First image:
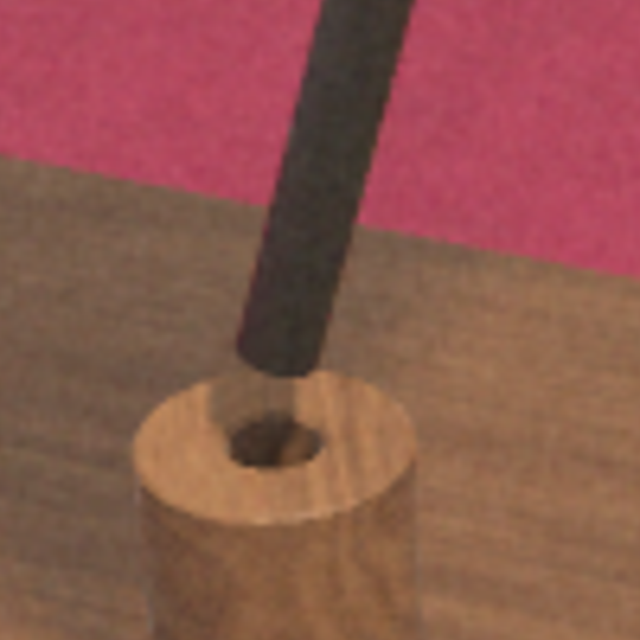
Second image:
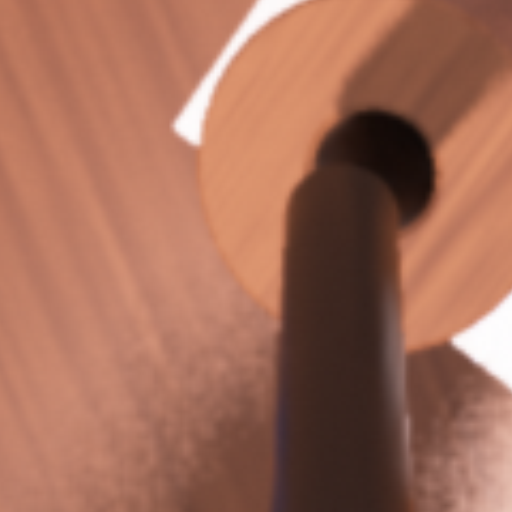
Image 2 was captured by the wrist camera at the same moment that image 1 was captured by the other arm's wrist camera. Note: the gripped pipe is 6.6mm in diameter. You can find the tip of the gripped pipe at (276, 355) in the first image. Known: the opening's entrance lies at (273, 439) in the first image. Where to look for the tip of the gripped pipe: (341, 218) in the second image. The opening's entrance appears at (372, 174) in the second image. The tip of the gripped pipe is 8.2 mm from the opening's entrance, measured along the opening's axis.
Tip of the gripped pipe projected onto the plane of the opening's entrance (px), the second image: (372, 193)
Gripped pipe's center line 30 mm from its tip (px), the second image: (341, 433)
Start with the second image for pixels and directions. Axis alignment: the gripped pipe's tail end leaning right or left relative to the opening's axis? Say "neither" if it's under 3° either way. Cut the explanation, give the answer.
Right
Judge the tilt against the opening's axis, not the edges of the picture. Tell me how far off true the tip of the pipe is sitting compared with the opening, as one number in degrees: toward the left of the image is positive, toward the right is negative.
13°
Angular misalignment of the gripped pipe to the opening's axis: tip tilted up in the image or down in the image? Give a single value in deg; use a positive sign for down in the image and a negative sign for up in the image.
-9
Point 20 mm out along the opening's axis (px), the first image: (257, 213)
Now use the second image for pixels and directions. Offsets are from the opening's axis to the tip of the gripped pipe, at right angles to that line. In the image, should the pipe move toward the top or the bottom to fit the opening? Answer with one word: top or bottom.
top
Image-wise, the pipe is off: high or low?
Low
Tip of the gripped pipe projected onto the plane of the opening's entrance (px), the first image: (283, 445)
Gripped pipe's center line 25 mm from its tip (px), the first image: (352, 62)
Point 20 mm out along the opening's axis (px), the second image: (292, 236)
